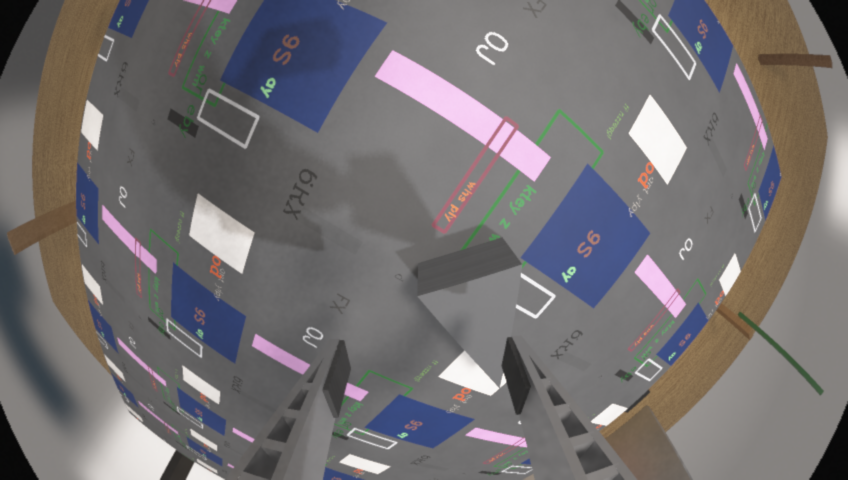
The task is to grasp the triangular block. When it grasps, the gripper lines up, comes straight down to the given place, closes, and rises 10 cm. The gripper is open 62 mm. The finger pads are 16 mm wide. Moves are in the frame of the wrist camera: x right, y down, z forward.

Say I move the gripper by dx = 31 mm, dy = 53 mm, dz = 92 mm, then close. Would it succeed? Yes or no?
Yes

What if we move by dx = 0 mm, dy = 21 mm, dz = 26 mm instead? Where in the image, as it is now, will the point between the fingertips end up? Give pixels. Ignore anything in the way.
(425, 373)

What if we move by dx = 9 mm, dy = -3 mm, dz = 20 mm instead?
(446, 332)
